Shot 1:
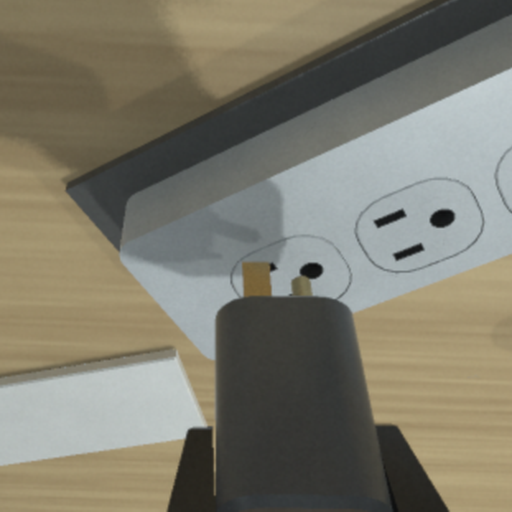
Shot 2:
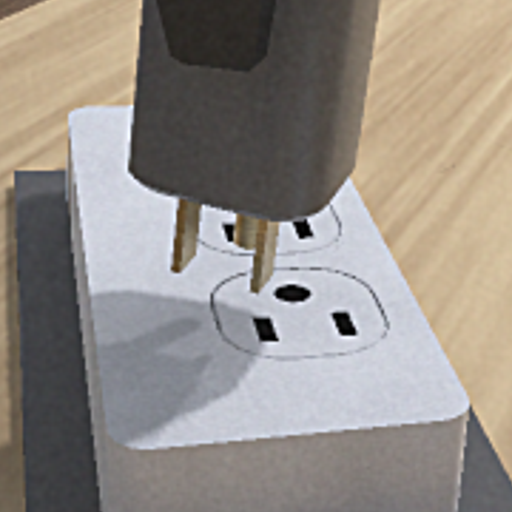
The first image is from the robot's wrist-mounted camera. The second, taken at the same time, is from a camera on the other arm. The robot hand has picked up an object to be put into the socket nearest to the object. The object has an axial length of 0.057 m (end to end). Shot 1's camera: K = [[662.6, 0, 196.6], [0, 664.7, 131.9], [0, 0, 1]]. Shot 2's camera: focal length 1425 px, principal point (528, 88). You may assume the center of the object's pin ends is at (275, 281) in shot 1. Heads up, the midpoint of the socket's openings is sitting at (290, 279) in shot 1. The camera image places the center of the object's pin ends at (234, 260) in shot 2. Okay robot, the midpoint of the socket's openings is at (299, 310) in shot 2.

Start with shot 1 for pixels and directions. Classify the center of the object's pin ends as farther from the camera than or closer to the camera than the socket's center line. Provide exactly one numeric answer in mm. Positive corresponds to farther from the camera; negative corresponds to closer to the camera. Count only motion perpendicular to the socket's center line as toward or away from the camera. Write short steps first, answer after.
Shot 1: tip at (275, 281), socket at (290, 279)
Shot 2: tip at (234, 260), socket at (299, 310)
Let g be the gap along the axis, d the offset away from shot 1's camera, and s the offset to the right in shot 1
s ≈ -3.7 mm
In shot 1 it looks 0.0 mm out along the axis: 0.72 g + 0.69 d + 0.01 s = 0.0
In shot 2 it looks -10.6 mm across the axis (right is positive): 0.99 d + 0.14 s = -10.6
Solving: g = 9.8 mm, d = -10.2 mm
Final answer: -10.2

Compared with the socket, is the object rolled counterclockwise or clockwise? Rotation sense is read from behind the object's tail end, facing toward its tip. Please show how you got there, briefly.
Across its tip, its midline runs from (241, 280) to (310, 281)
Matched to the socket, that would run from (245, 291) to (307, 269)
So it's rolled about 29° clockwise
Final answer: Clockwise

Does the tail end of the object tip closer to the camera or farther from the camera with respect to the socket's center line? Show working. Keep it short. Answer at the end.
If it were straight, the object would be seen about 46° from end-on
It's seen about 50° from end-on
Its tail end leans 50 - 46 = 4° farther from the camera, so its tip points closer to the camera
Final answer: Farther

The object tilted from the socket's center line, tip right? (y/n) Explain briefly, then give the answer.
Tip at (275, 281)
50 mm back along its center line: (296, 500)
If it were straight, that would be at (303, 490)
The difference has a component of 8.6 px left
At about 5.64 px/mm, that's 8.6 / 5.64 = 1.5 mm
Its tail end leans asin(1.5 / 50) = 2° that way, so its tip points right
Final answer: Yes
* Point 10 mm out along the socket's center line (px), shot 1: (295, 308)
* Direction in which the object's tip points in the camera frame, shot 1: [0.02, -0.61, 0.79]
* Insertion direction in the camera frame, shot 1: [0.00, -0.55, 0.84]
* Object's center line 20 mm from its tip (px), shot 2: (247, 146)
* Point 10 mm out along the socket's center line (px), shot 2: (302, 255)
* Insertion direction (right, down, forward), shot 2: [-0.11, 0.94, 0.33]
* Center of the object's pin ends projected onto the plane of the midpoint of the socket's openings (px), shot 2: (231, 315)
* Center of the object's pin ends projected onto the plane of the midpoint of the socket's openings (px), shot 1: (272, 252)

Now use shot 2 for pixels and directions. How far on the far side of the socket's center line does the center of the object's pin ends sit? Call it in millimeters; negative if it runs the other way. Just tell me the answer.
-2.0
